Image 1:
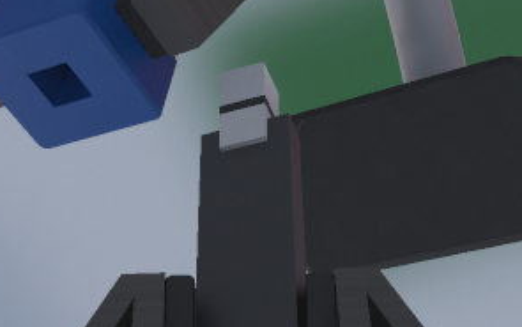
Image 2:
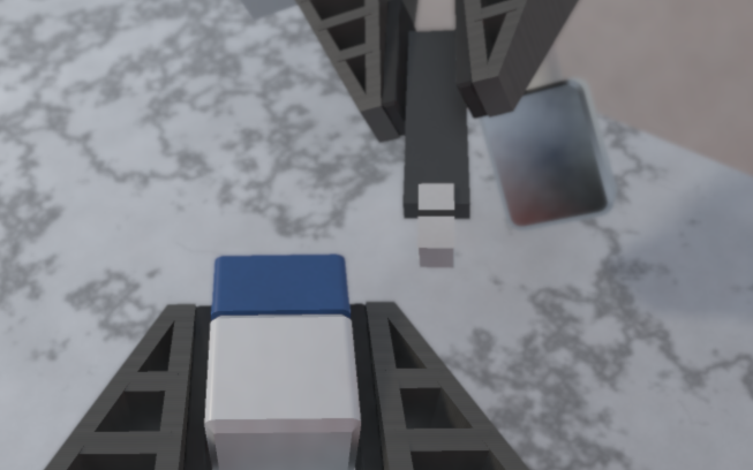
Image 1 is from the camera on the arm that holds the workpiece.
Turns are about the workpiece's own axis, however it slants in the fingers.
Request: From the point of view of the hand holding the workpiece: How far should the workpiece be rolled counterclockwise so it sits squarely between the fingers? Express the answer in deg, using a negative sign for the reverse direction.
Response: -18
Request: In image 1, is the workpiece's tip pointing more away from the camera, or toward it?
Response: away
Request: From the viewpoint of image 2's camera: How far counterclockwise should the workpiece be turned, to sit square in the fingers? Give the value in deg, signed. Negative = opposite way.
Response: +18
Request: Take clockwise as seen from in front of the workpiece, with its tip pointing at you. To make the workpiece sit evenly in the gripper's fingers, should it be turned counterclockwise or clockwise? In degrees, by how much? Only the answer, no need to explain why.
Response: counterclockwise, 18°
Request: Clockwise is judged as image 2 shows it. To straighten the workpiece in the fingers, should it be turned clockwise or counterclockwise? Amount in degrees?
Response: counterclockwise, 18°
